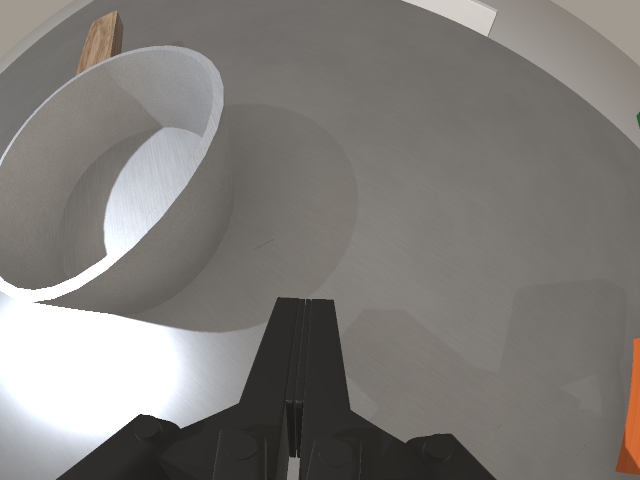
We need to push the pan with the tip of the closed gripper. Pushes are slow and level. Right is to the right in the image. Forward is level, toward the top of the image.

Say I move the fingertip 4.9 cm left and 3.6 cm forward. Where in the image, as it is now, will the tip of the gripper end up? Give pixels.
(168, 218)

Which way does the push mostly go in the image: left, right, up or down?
left

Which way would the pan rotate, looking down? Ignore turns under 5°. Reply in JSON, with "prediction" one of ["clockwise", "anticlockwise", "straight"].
{"prediction": "straight"}

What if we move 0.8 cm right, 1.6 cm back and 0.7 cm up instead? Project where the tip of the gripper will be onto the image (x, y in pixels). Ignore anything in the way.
(336, 386)

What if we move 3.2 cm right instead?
(413, 327)

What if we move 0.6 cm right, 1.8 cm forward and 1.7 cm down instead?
(323, 284)

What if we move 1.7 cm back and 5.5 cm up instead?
(285, 422)

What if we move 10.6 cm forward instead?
(310, 82)
